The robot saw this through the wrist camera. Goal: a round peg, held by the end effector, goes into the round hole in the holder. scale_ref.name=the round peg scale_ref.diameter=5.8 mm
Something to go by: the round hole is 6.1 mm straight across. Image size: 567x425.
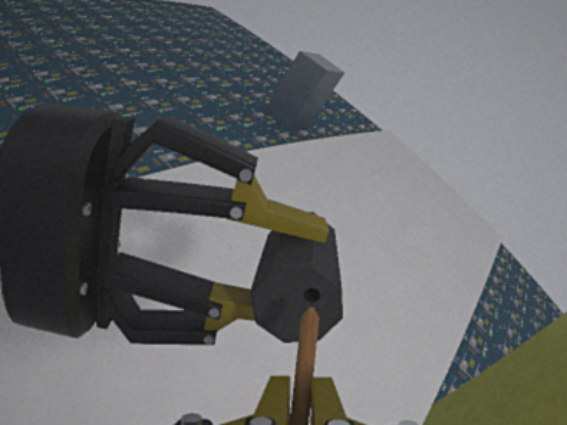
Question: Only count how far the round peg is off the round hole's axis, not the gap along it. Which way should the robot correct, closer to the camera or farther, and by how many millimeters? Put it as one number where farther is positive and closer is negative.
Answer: +4.4 mm
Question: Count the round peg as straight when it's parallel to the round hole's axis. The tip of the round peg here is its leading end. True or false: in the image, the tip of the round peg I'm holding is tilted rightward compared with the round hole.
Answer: True
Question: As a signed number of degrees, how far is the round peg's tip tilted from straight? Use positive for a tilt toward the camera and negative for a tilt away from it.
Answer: +35°
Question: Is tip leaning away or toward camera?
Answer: toward
